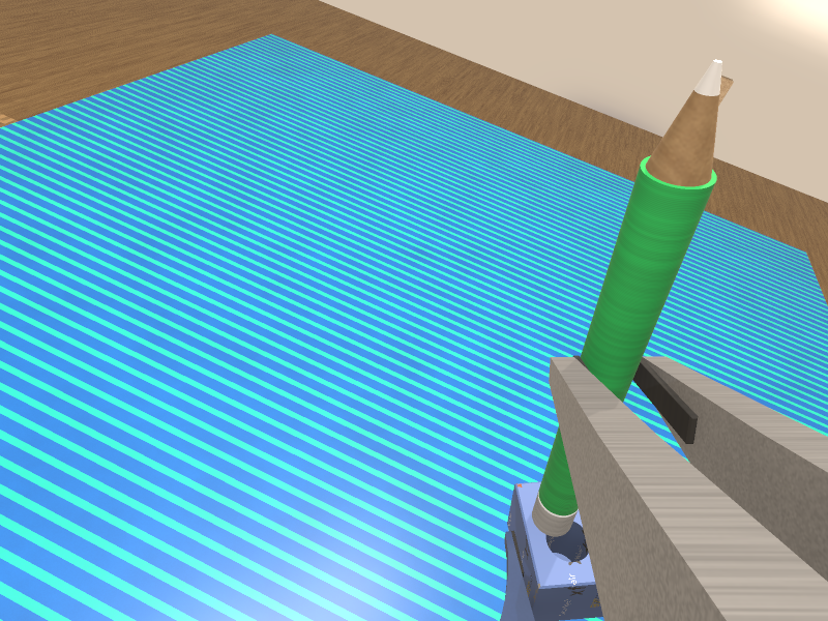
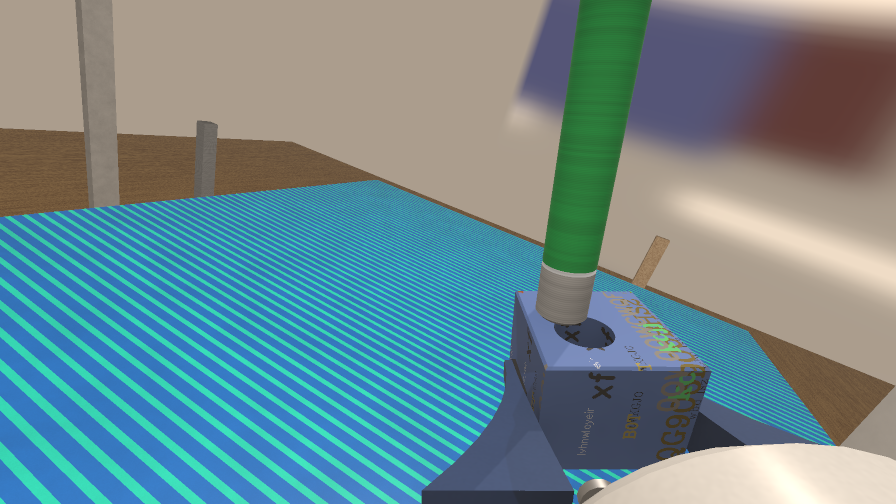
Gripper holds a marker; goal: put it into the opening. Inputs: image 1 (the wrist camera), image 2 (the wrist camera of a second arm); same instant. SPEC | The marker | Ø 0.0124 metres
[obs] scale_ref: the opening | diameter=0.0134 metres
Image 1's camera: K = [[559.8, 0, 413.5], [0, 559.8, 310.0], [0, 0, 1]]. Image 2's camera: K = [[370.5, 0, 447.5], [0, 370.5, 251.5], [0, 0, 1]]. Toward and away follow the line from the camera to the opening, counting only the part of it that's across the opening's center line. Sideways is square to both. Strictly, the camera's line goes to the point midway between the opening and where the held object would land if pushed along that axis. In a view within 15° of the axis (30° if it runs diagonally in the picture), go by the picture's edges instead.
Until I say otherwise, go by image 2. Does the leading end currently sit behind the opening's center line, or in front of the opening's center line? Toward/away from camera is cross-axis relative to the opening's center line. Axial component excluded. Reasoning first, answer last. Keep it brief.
Image 2: leading end at (560, 314), opening at (583, 330)
Image 1: leading end at (551, 519), opening at (568, 540)
Let g be the gap along the axis, d the offset away from image 2's camera, and s the offset to the right in image 2
s ≈ -5.8 mm
In image 2 it looks 2.8 mm out along the axis: 0.86 g + 0.51 d + 0.02 s = 2.8
In image 1 it looks 3.6 mm out along the axis: 0.48 g + 0.86 d + 0.17 s = 3.6
Solving: g = 0.3 mm, d = 5.1 mm
=> Behind

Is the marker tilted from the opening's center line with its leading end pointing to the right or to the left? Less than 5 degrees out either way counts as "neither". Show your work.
Leading end at (560, 314)
50 mm back along its center line: (598, 95)
If it were straight, that would be at (590, 94)
The difference has a component of 8.1 px to the right
At about 5.35 px/mm, that's 8.1 / 5.35 = 1.5 mm
Its rear end leans asin(1.5 / 50) = 2° that way, so its leading end points to the left
=> neither
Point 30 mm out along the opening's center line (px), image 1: (586, 488)
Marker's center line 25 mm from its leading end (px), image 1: (566, 476)
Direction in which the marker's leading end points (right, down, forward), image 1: [-0.01, 0.74, 0.67]
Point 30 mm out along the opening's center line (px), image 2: (605, 203)
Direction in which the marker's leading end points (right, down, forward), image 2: [-0.04, 0.93, 0.36]
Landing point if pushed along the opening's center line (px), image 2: (560, 315)
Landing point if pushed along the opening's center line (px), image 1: (551, 519)

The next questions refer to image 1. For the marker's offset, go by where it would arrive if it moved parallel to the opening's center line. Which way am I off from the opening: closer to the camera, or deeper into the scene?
Deeper into the scene.
